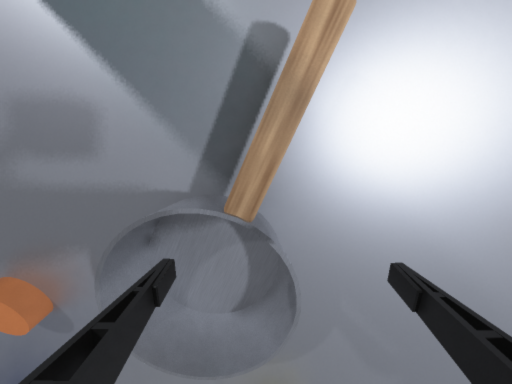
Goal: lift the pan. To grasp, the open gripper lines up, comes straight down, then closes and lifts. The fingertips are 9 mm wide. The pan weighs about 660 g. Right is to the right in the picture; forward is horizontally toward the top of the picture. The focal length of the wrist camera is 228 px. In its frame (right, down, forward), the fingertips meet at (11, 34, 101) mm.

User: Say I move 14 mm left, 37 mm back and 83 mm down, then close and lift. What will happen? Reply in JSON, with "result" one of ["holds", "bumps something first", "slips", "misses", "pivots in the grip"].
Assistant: {"result": "pivots in the grip"}

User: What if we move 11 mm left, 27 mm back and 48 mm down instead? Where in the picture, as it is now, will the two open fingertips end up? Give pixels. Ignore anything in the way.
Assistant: (188, 260) and (327, 262)
